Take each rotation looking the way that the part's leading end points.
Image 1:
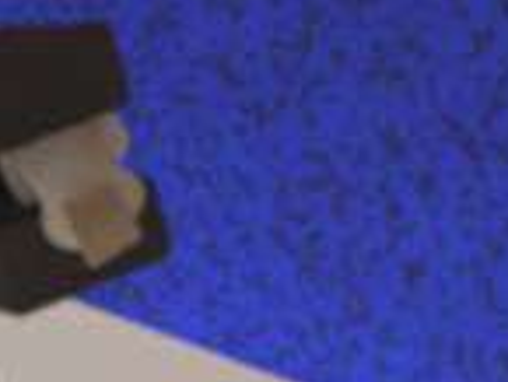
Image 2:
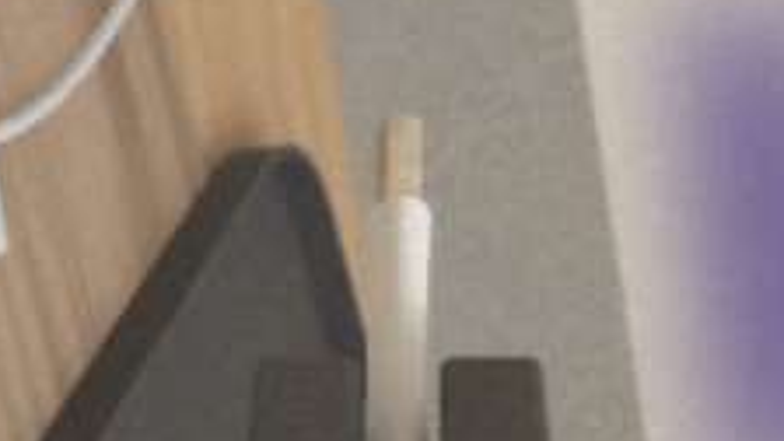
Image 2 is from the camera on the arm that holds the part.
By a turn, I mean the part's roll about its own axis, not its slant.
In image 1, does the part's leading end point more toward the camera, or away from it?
toward
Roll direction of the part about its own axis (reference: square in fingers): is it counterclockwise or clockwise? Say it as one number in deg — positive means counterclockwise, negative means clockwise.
-14
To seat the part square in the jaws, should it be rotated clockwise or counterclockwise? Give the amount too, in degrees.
counterclockwise, 14°
